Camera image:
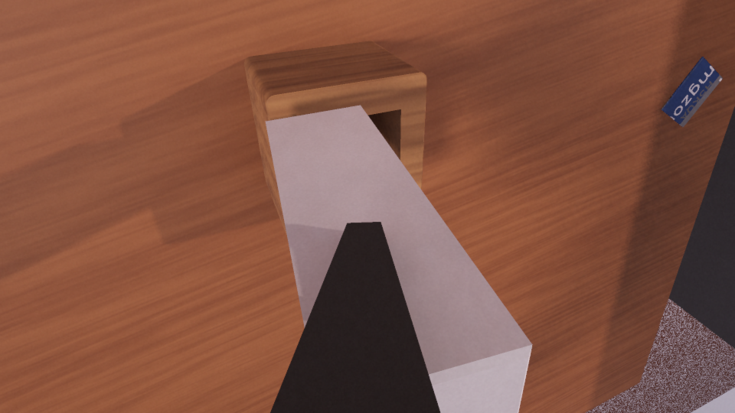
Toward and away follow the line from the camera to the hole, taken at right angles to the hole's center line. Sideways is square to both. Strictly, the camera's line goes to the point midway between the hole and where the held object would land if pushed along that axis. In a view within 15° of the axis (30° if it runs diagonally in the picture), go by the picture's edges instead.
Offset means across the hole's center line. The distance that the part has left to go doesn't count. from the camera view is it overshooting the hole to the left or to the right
to the left

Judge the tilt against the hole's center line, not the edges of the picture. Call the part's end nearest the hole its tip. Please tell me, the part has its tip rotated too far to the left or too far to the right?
Too far to the right.

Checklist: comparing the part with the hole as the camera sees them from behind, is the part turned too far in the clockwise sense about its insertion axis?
No

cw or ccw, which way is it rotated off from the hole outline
ccw

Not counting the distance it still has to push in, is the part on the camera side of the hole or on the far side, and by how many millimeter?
On the camera side, 23.0 mm.

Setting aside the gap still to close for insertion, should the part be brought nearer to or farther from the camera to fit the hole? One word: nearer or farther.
farther

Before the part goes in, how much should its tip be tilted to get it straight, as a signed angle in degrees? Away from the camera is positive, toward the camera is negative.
-4°
